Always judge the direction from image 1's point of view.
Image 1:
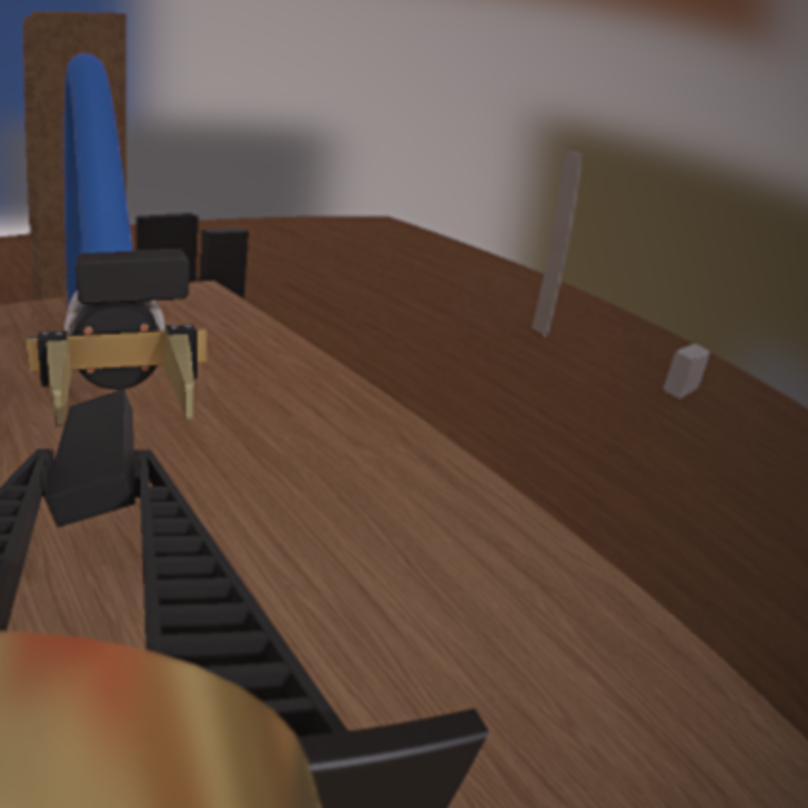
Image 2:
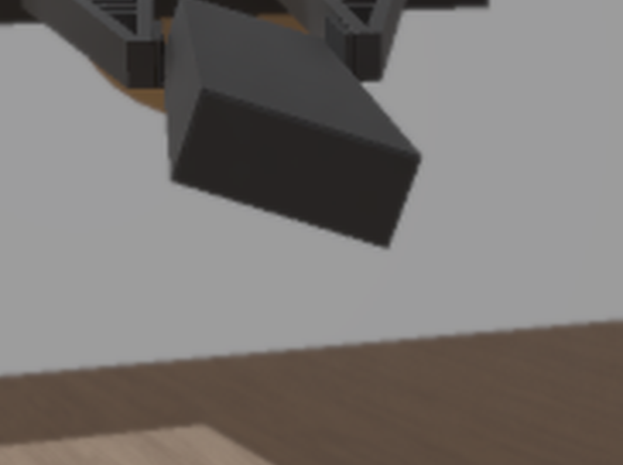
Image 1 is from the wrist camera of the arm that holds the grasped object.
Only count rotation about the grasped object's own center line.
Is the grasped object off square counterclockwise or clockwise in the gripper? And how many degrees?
Counterclockwise, 20 deg
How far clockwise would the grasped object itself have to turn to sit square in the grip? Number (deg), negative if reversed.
+20
